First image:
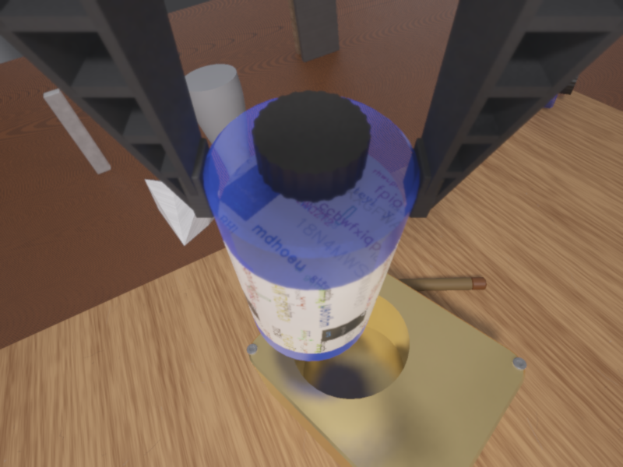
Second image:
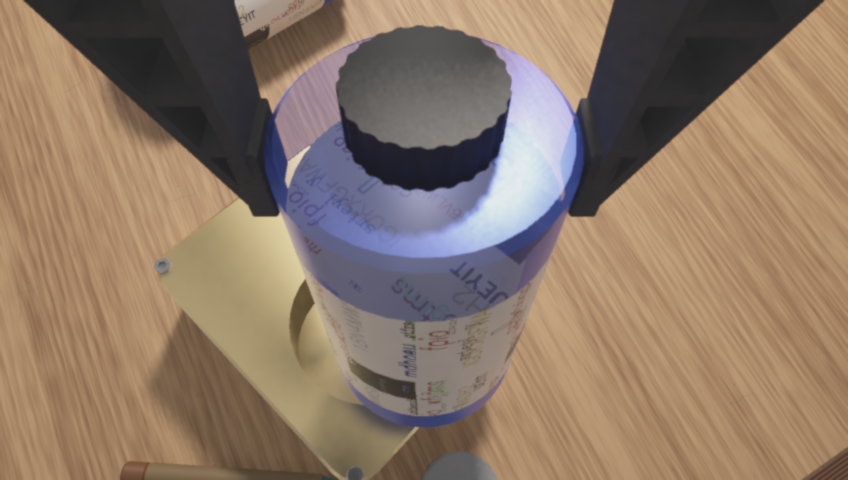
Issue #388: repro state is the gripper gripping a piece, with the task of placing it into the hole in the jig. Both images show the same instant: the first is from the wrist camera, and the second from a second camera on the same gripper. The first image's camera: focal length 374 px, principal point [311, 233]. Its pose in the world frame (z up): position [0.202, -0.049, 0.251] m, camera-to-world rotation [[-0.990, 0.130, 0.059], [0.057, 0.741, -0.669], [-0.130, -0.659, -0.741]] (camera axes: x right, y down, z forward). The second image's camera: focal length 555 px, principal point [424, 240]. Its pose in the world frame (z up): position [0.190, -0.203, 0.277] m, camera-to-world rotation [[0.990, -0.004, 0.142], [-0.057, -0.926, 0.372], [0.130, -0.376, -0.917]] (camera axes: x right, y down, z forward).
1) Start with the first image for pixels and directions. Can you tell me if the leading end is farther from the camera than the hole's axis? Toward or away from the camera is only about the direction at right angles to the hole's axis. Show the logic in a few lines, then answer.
The first image: leading end at [311, 302], hole at [349, 338]
The second image: leading end at [424, 340], hole at [372, 321]
Let g be the gap along the axis, d the offset away from the first image's camera, and s the offset to the right in the first image
s ≈ -17.2 mm
In the first image it looks 21.3 mm out along the axis: 0.44 g + 0.9 d + 0.08 s = 21.3
In the second image it looks -3.8 mm out along the axis: 0.24 g - 0.93 d - 0.27 s = -3.8
Solving: g = 21.6 mm, d = 14.6 mm
So: yes
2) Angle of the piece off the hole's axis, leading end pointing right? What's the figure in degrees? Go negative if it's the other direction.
-6
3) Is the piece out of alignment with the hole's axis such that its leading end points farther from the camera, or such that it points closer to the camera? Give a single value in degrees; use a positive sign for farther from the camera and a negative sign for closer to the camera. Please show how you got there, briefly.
Leading end at [311, 302]
50 mm back along its center line: [311, 260]
If it were straight, that would be at [297, 245]
The difference has a component of 15.7 px closer to the camera
At about 1.71 px/mm, that's 15.7 / 1.71 = 9.2 mm
Its rear end leans asin(9.2 / 50) = 11° that way, so its leading end points farther from the camera
So: 11
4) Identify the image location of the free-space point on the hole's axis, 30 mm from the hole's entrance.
[345, 312]
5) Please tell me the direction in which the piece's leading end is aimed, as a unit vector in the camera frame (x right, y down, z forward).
[0.00, 0.53, 0.85]
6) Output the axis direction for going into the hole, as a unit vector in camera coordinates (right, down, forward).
[0.13, 0.66, 0.74]
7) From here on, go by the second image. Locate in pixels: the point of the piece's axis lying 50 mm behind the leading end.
[424, 277]
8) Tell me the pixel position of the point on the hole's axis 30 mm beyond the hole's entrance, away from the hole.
[375, 301]
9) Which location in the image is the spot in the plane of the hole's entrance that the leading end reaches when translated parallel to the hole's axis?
[417, 351]
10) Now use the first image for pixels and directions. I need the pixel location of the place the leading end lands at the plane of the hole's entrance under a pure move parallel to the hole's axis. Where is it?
[316, 321]
